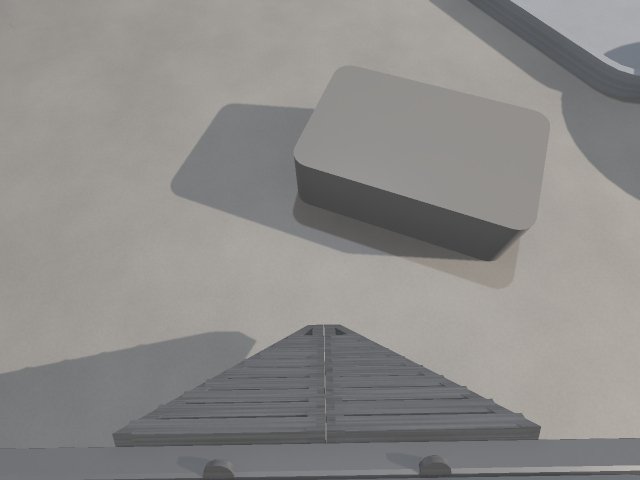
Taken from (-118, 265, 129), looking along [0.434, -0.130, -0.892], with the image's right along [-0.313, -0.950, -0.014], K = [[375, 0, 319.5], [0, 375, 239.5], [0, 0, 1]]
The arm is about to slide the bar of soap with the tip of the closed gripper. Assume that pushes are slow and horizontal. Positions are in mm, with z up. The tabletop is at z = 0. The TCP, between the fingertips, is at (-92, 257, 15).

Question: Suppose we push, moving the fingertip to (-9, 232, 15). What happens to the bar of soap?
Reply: It slides, and turns clockwise by about 35° (seen from above).
